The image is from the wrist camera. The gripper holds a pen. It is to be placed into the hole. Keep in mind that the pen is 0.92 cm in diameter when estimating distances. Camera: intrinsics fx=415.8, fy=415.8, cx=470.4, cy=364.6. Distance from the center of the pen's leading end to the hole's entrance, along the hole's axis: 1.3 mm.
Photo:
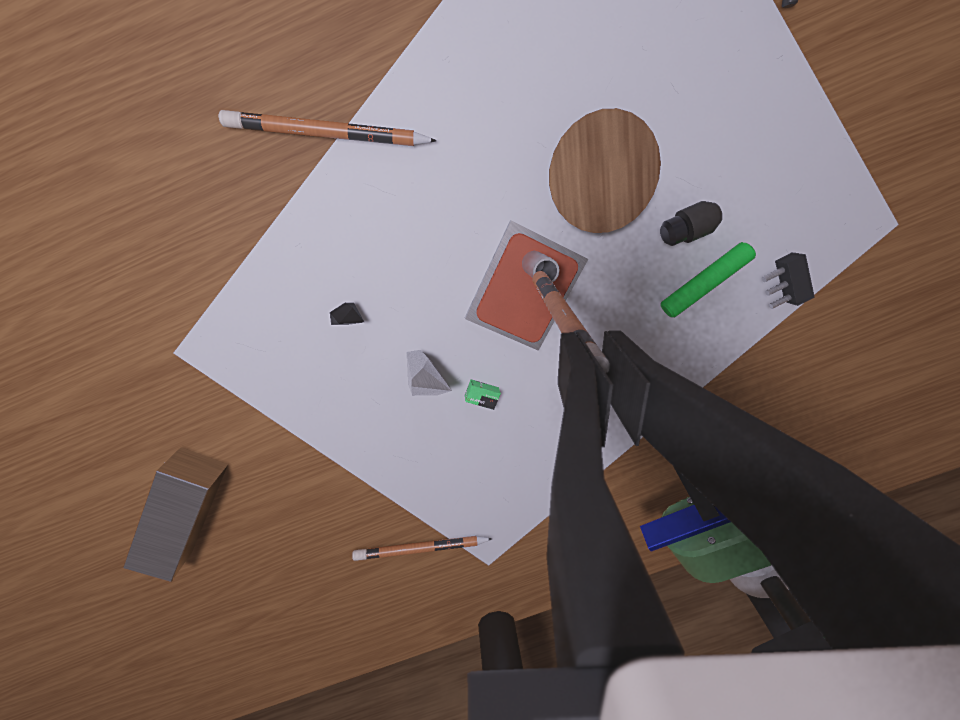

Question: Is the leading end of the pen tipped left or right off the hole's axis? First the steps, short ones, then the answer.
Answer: Leading end at (536, 272)
50 mm back along its center line: (551, 296)
If it were straight, that would be at (557, 288)
The difference has a component of 5.0 px left
At about 1.9 px/mm, that's 5.0 / 1.9 = 2.6 mm
Its tail end leans asin(2.6 / 50) = 3° that way, so its leading end points right
Answer: right
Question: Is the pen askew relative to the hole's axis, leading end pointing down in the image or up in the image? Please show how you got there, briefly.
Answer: Leading end at (536, 272)
50 mm back along its center line: (551, 296)
If it were straight, that would be at (557, 288)
The difference has a component of 8.2 px down in the image
At about 1.92 px/mm, that's 8.2 / 1.92 = 4.3 mm
Its tail end leans asin(4.3 / 50) = 5° that way, so its leading end points up in the image
Answer: up
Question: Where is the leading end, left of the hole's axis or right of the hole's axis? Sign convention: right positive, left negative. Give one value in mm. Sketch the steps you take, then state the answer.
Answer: Leading end at (536, 272), hole at (546, 271)
Gap along the axis ≈ 1.3 mm
Pushed straight in, it lands at (535, 272)
Its miss has a component of 10.5 px left
Scale that way ≈ 1.56 px/mm
Offset = 10.5 / 1.56 = 6.7 mm
Answer: -6.7
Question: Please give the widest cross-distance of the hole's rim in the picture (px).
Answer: 23 px
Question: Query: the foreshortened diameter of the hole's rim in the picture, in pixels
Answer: 21 px
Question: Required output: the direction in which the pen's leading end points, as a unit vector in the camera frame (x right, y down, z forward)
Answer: [-0.02, -0.45, 0.89]
